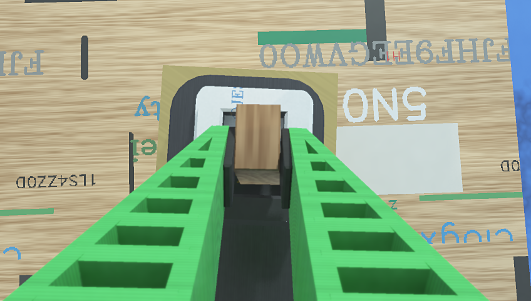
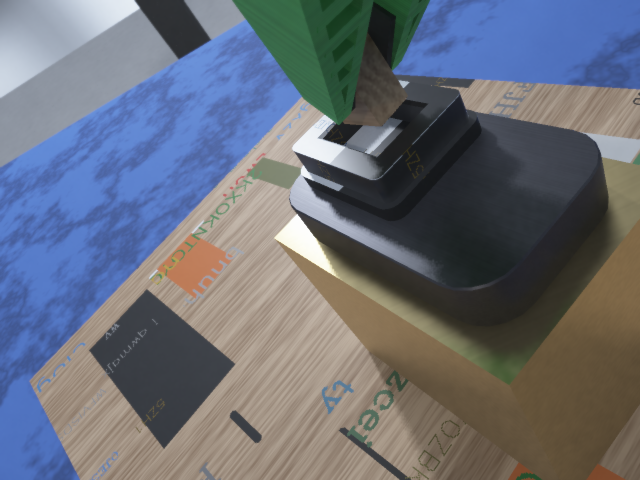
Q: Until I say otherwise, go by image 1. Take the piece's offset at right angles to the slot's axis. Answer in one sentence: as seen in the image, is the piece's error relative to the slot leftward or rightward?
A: Its error is rightward.
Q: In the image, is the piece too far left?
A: No
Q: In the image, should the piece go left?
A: Yes
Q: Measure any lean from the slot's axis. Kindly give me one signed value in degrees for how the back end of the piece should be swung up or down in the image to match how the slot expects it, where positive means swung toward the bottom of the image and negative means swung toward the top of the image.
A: +8°
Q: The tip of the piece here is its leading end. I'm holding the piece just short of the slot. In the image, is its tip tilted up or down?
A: Down
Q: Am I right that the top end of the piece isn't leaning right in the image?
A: Yes
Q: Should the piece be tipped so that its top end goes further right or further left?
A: right
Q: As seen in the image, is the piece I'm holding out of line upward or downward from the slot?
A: downward
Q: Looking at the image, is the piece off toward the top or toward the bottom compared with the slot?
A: It's off toward the bottom of the image.
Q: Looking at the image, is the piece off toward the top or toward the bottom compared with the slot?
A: It's off toward the bottom of the image.
